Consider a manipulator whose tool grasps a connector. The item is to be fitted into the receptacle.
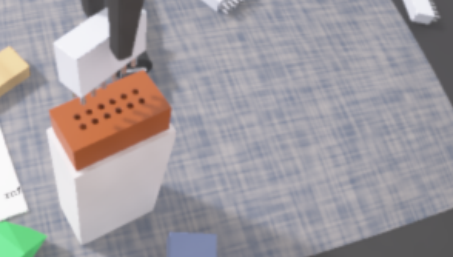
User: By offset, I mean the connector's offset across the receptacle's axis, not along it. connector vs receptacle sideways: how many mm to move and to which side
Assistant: 1.6 mm, right

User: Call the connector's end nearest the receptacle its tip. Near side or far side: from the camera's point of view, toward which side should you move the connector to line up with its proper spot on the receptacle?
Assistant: Near side

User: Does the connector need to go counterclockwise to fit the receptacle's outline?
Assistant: No

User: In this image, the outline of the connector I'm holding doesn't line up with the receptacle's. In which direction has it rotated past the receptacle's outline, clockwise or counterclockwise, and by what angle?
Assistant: Counterclockwise, 16°.

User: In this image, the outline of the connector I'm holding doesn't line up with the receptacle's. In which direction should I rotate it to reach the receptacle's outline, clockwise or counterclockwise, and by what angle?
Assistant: Clockwise, 16°.

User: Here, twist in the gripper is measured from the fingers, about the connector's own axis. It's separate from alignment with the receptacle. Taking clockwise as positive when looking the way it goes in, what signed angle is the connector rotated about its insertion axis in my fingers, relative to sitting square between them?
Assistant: -16°

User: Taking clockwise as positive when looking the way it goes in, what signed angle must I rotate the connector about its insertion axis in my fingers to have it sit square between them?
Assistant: 16°
